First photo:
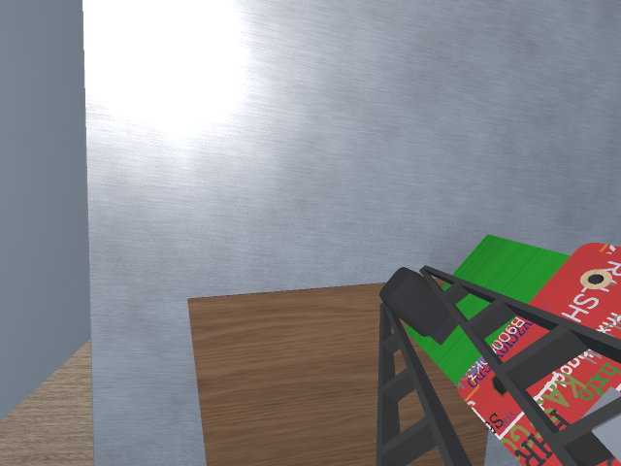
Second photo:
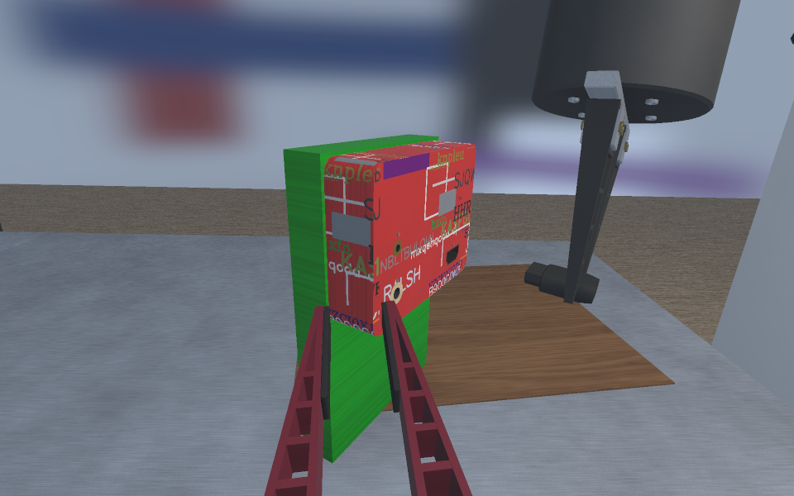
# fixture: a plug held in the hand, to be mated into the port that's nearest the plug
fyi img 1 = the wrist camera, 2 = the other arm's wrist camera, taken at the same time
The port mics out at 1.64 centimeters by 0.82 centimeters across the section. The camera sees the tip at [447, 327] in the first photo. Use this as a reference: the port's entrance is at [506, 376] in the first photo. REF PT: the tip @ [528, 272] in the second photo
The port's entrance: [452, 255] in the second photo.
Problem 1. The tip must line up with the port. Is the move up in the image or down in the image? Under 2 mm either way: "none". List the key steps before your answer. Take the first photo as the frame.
Tip at [447, 327], port at [506, 376]
Gap along the axis ≈ 46.3 mm
Pushed straight in, it lands at [506, 376]
Its miss has a component of 0.3 px down in the image
Scale that way ≈ 2.02 px/mm
Offset = 0.3 / 2.02 = 0.1 mm
Final answer: none

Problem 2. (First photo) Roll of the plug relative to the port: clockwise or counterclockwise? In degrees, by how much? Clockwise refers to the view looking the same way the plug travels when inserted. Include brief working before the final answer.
Across its tip, its midline runs from [436, 341] to [458, 314]
Matched to the port, that would run from [435, 341] to [459, 314]
So it's rolled about 2° counterclockwise
Final answer: 2° counterclockwise

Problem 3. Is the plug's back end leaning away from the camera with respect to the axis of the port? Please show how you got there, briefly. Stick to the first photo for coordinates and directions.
If it were straight, the plug would be seen about 45° from end-on
It's seen about 47° from end-on
Its back end leans 47 - 45 = 2° away from the camera, so its tip points towards the camera
Final answer: Yes
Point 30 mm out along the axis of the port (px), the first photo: [469, 345]
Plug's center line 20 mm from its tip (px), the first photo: [417, 302]
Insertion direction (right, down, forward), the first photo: [0.75, 0.61, 0.25]
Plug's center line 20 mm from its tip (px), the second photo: [565, 283]
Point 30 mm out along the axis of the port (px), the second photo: [499, 266]
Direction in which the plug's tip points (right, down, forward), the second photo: [-0.84, -0.25, 0.48]
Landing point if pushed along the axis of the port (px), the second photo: [452, 255]
